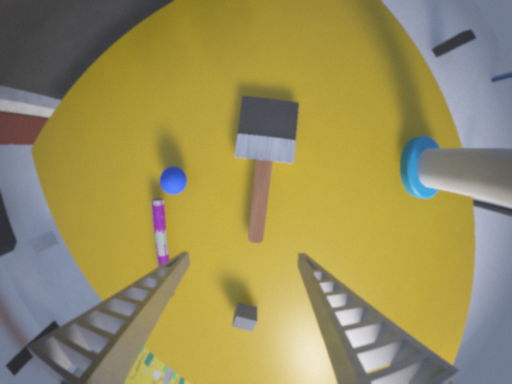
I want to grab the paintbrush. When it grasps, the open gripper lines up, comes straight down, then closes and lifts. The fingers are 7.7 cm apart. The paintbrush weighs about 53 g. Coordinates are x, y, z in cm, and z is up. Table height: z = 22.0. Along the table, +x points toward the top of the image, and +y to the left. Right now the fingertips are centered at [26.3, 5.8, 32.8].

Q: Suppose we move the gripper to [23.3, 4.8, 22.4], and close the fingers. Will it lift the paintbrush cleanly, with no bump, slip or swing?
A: No.

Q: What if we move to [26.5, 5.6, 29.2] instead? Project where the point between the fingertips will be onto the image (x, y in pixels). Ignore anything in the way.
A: [247, 238]

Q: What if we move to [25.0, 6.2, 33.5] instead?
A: [238, 280]

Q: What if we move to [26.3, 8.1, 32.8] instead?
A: [210, 259]

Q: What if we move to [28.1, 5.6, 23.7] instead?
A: [250, 207]

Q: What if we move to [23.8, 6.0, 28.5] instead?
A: [244, 262]

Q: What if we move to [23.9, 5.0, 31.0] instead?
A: [255, 275]

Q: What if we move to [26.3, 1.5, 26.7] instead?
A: [290, 231]

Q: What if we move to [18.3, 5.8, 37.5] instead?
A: [242, 379]
